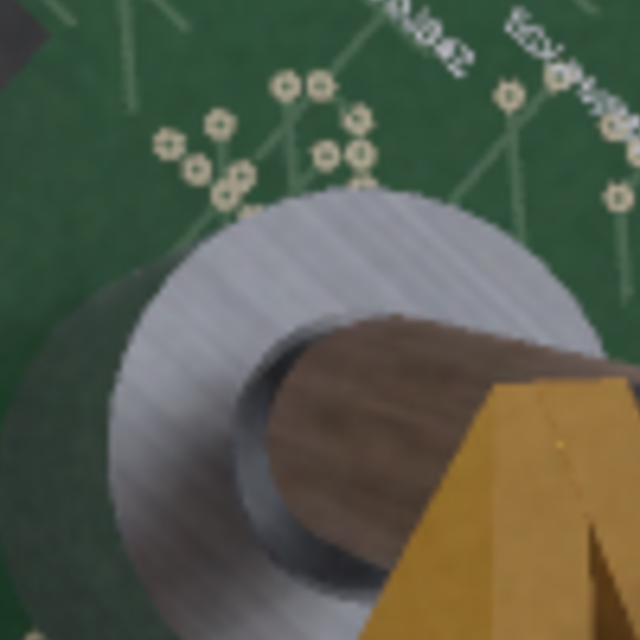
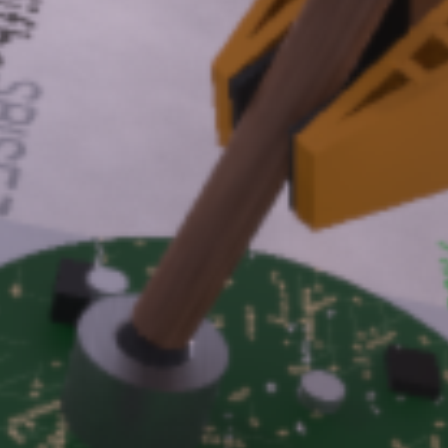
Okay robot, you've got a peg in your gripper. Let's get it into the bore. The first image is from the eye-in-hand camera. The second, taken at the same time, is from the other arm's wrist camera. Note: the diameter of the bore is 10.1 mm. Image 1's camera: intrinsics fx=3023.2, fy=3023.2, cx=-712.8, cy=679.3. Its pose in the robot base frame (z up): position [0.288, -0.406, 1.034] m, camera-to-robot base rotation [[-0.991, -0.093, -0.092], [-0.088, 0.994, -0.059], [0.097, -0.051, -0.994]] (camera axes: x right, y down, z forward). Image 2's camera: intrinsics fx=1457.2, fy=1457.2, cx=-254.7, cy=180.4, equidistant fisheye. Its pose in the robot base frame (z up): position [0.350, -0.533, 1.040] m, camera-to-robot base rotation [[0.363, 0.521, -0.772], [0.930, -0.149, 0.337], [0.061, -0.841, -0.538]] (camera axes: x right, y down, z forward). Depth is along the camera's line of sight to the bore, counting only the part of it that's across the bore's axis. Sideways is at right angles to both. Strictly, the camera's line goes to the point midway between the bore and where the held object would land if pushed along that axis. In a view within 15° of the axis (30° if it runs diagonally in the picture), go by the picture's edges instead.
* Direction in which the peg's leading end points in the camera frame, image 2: [-0.33, 0.80, 0.50]
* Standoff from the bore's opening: 2.4 mm
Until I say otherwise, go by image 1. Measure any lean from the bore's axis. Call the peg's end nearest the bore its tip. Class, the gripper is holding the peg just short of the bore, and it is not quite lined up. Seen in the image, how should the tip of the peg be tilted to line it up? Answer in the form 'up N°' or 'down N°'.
down 12°
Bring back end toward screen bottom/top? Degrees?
Toward screen top, 12°
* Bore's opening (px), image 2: (153, 340)
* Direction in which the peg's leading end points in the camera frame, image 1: [0.01, -0.20, 0.98]
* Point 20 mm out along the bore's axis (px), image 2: (188, 213)
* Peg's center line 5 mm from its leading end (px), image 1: (430, 450)
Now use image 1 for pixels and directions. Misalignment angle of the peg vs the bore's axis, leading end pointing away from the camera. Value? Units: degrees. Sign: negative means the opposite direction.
10
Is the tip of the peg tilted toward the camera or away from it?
away
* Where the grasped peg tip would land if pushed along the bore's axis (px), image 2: (153, 345)
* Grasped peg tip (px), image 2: (157, 330)
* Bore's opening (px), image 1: (370, 457)
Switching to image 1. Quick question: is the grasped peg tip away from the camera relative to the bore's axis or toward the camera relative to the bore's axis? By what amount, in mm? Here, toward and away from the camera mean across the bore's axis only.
Toward, 0.5 mm
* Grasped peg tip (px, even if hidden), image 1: (381, 433)
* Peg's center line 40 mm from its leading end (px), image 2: (308, 71)
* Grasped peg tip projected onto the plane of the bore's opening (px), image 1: (352, 441)
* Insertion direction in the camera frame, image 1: [-0.10, 0.05, 0.99]
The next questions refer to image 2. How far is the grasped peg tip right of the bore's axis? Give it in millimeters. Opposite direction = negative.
0.2
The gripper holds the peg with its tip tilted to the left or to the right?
The tip is tilted to the left.
